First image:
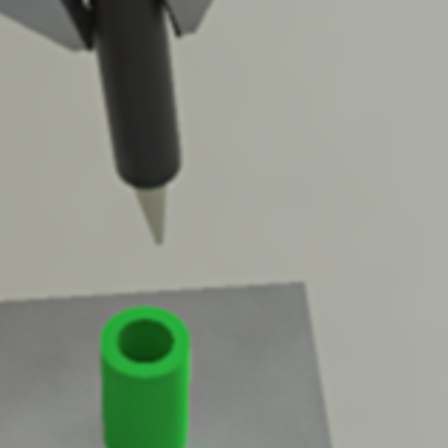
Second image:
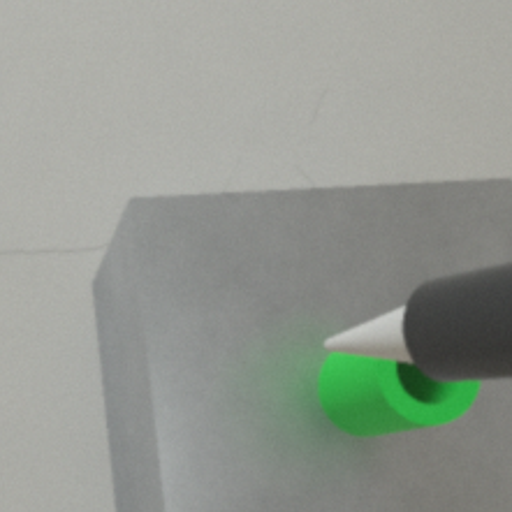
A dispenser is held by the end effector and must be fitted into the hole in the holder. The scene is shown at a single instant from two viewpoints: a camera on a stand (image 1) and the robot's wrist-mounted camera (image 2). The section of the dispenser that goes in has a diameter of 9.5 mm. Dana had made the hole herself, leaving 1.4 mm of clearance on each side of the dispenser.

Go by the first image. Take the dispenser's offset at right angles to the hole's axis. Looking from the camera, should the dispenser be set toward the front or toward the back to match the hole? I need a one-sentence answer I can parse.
It should be set toward the front.
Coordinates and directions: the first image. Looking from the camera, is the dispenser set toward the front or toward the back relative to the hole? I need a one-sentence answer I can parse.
It is set toward the back.
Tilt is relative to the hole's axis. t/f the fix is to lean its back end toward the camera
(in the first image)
false
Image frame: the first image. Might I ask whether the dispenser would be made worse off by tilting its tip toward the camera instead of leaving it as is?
No
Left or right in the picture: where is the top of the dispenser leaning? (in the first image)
Left
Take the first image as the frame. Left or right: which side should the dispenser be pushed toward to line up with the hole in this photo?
left
